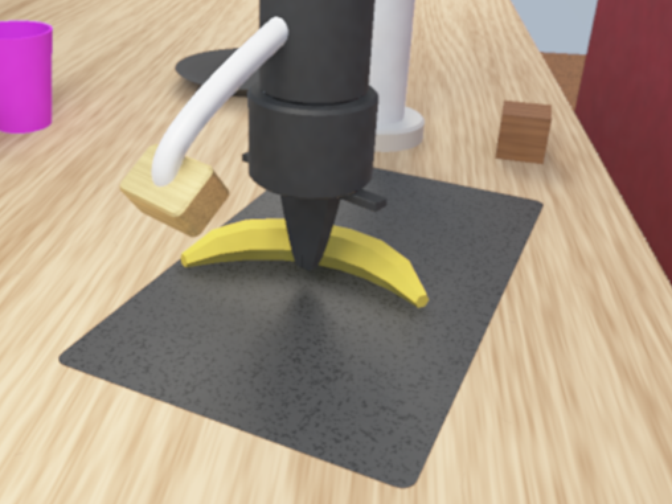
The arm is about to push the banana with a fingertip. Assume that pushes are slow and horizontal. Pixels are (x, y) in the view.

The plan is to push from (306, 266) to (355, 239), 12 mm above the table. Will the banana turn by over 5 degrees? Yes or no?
Yes
